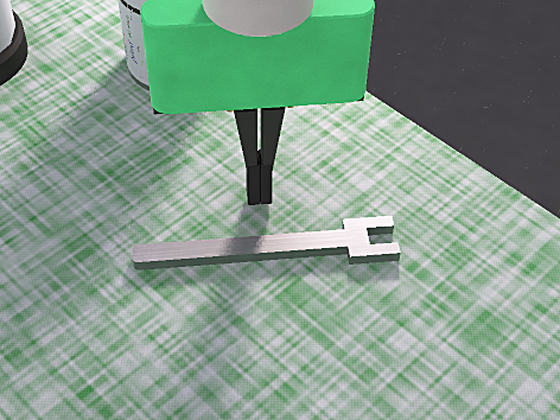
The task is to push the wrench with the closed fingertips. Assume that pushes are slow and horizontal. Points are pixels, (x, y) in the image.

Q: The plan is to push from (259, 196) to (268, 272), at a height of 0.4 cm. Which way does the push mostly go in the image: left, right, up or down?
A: down

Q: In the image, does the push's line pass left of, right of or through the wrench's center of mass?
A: Left of it

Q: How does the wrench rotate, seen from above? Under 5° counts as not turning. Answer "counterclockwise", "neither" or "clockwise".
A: counterclockwise
